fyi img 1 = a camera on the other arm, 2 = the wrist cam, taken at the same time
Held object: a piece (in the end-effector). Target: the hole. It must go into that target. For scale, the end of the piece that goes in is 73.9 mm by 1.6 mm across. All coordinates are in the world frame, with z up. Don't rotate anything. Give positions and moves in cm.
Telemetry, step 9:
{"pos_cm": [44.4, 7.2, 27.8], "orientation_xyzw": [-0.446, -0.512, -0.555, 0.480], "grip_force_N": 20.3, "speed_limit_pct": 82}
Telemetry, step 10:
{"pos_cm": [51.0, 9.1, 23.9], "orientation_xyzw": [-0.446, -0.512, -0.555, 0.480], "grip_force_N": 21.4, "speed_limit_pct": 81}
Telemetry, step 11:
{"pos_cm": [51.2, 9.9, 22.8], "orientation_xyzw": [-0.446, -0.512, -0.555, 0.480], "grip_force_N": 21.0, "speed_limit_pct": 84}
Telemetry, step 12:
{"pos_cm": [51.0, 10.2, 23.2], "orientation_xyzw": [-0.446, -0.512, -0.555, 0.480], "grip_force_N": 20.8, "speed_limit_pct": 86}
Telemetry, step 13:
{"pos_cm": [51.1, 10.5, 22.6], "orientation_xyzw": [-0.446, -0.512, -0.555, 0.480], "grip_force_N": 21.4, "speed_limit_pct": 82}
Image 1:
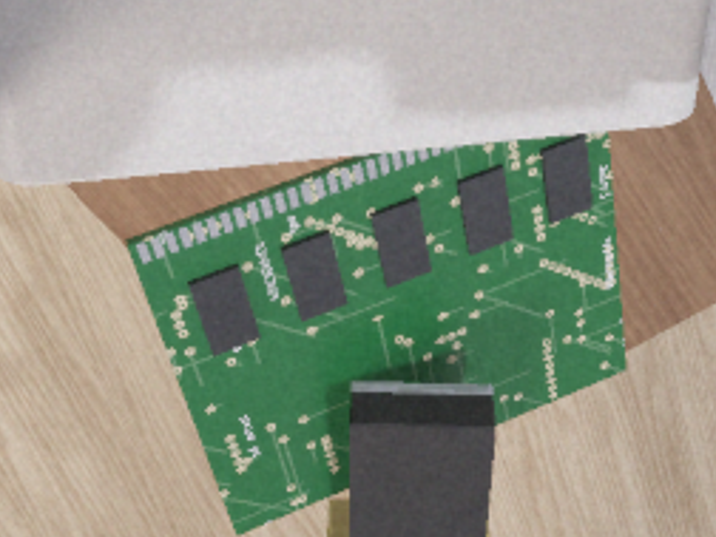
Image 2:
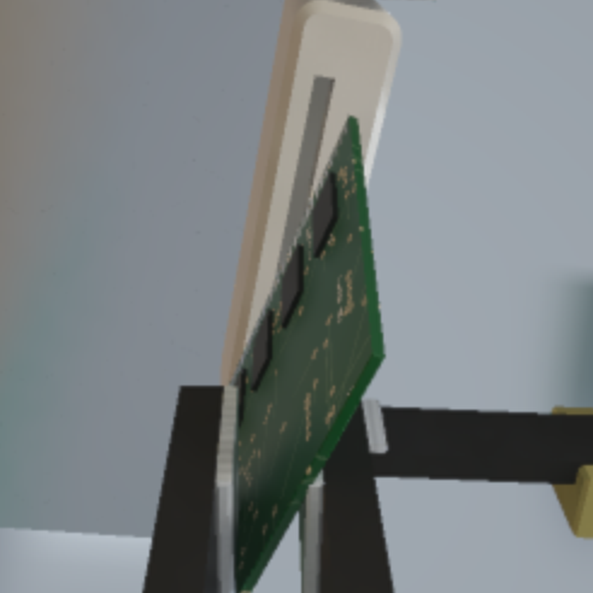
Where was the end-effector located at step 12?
[51.0, 10.2, 23.2]
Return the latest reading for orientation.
[-0.446, -0.512, -0.555, 0.480]
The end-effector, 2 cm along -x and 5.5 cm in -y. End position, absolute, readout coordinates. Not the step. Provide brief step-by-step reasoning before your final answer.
Now at [51.1, 10.5, 22.6]
Move by [-2.0, -5.5, 0.0]
x: 51.1 - 2.0 = 49.1
y: 10.5 - 5.5 = 5.0
z: 22.6 + 0.0 = 22.6
So: [49.1, 5.0, 22.6]
